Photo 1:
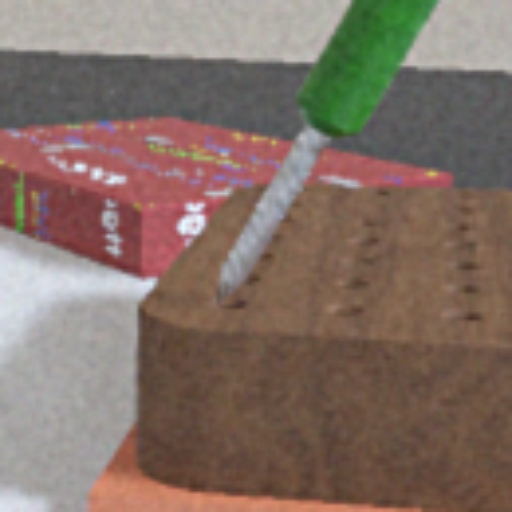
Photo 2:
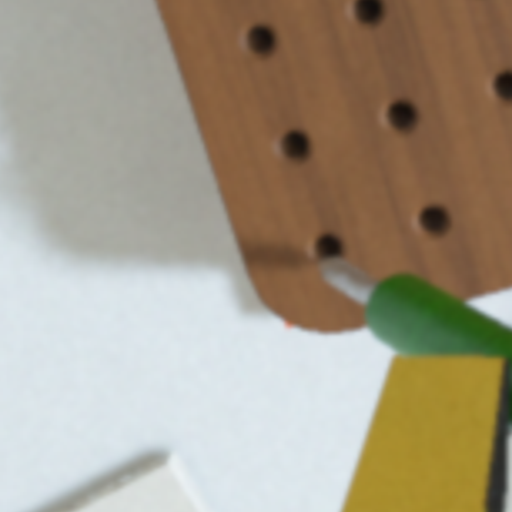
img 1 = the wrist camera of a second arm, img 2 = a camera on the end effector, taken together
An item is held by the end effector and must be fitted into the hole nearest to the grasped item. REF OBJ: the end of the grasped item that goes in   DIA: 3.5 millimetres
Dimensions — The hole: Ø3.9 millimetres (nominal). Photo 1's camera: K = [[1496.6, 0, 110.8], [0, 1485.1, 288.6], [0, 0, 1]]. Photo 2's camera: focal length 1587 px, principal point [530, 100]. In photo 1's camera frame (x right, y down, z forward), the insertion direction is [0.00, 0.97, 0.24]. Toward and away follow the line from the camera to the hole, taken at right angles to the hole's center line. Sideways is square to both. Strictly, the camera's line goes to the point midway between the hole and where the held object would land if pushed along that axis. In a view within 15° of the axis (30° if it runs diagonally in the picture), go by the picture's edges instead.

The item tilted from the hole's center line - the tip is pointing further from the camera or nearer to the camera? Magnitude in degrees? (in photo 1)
9° further
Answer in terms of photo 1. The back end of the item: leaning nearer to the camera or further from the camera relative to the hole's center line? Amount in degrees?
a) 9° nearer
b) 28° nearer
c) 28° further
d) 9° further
a
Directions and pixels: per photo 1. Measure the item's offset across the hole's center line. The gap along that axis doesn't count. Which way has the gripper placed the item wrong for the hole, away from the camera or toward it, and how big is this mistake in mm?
Toward the camera, 1.2 mm.
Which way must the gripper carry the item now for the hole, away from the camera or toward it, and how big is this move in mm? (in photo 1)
Away from the camera, 1.2 mm.
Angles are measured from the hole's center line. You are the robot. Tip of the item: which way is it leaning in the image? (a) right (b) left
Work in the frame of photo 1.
b
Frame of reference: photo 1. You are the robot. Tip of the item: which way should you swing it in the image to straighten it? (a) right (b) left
a
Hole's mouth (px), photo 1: [227, 303]
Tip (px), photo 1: [215, 303]
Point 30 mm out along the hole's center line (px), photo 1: [231, 73]
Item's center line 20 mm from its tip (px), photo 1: [292, 174]
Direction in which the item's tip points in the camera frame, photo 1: [-0.45, 0.81, 0.37]
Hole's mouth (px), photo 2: [326, 249]
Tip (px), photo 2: [320, 262]
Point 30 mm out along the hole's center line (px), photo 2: [286, 323]
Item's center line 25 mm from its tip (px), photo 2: [388, 303]
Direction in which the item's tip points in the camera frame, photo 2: [-0.45, -0.11, 0.89]
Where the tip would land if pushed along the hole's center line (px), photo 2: [320, 261]
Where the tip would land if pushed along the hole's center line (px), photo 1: [215, 305]
